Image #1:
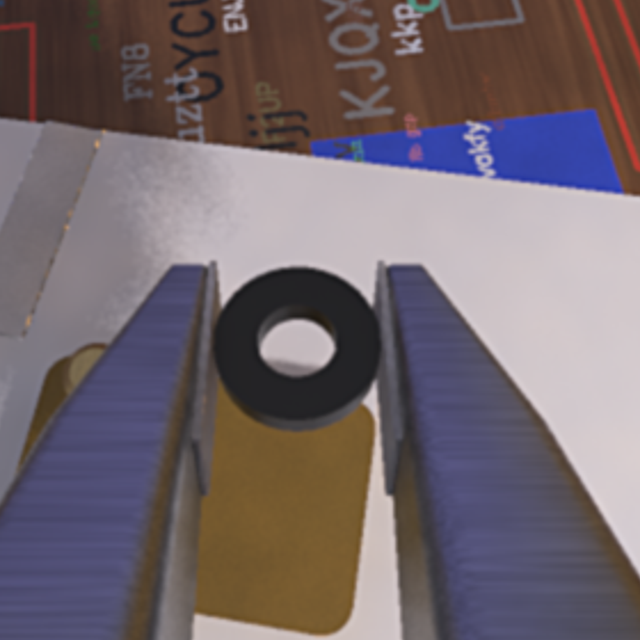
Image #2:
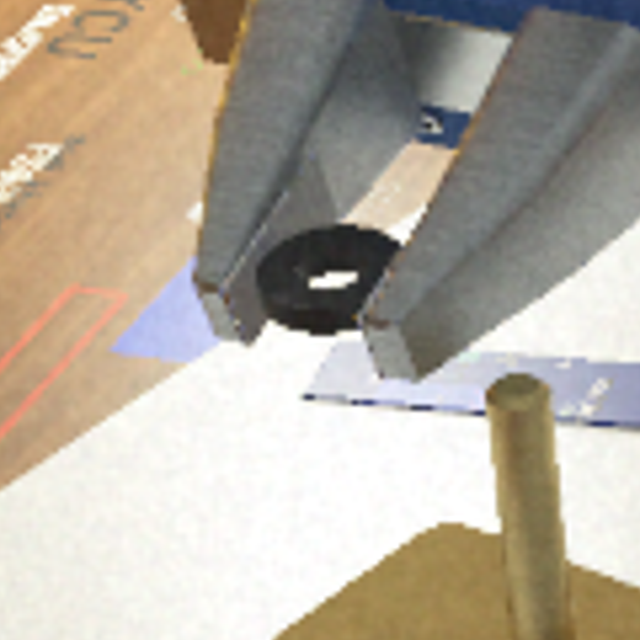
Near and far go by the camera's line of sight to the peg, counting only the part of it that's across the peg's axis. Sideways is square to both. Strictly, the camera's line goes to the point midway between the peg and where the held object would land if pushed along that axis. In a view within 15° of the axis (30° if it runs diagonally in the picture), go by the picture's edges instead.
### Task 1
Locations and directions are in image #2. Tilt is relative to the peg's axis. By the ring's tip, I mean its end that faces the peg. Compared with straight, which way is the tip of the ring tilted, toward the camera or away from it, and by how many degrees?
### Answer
Away from the camera, 4.3°
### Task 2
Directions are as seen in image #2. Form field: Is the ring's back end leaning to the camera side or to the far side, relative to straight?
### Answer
The back end leans 4.3° to the camera side.
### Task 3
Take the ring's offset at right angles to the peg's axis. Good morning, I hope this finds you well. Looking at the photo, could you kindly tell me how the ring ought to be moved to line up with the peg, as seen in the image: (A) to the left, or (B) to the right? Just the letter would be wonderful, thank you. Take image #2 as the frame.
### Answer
B
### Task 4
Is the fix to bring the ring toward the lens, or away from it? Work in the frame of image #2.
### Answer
Toward the lens, 18.2 mm.
